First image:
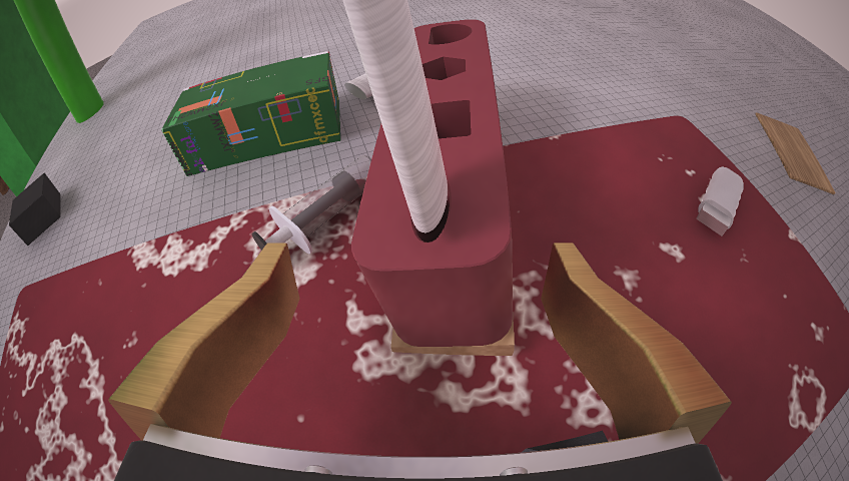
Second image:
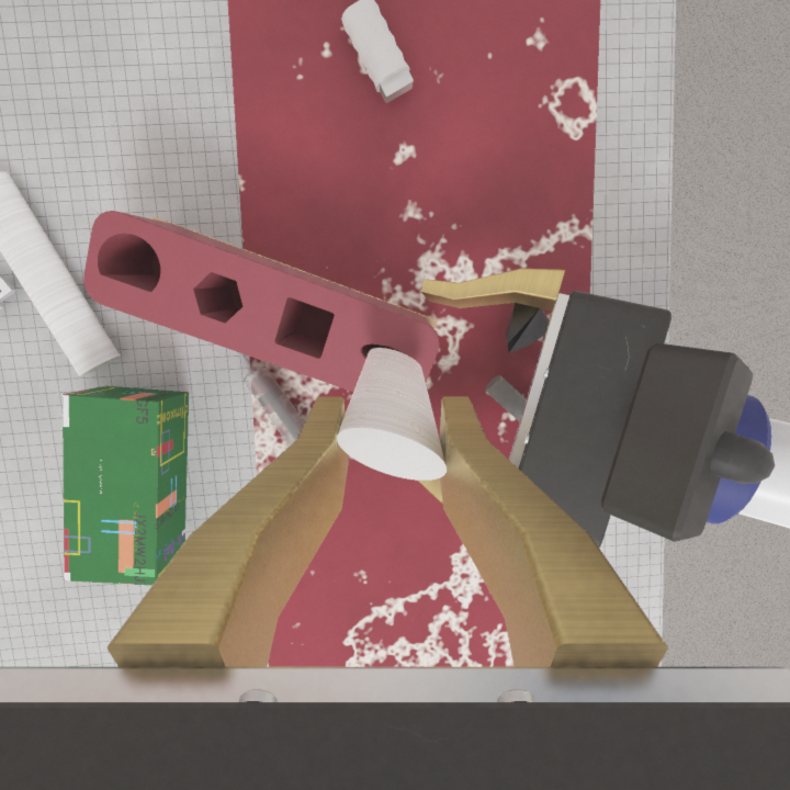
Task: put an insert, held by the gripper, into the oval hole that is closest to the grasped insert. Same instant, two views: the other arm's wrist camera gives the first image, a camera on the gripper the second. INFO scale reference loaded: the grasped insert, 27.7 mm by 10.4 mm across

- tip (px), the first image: (429, 194)
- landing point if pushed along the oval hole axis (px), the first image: (433, 213)
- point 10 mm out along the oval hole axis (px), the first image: (424, 179)
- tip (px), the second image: (395, 361)
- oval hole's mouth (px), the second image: (387, 358)

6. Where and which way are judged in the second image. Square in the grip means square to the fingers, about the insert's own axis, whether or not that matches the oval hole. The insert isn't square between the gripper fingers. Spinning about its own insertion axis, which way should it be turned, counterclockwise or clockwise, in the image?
counterclockwise

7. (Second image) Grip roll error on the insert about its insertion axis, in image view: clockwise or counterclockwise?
clockwise

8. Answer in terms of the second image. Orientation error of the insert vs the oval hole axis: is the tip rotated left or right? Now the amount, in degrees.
0°
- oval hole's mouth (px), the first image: (431, 203)
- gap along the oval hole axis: 8 mm
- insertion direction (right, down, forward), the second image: [0.00, -0.25, 0.97]
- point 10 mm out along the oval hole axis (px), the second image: (387, 361)
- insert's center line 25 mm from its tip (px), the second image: (395, 372)
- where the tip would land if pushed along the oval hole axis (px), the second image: (395, 358)
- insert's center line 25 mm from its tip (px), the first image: (409, 120)

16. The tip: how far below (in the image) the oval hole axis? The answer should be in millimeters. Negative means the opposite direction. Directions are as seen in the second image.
0
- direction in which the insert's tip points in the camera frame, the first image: [0.19, 0.62, 0.76]
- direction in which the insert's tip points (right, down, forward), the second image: [0.00, -0.26, 0.97]

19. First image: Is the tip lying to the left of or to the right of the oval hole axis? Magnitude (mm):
0 mm

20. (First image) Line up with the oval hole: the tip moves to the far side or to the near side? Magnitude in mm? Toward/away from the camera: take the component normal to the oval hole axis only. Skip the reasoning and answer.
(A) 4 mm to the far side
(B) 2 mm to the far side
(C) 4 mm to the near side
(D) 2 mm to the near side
A
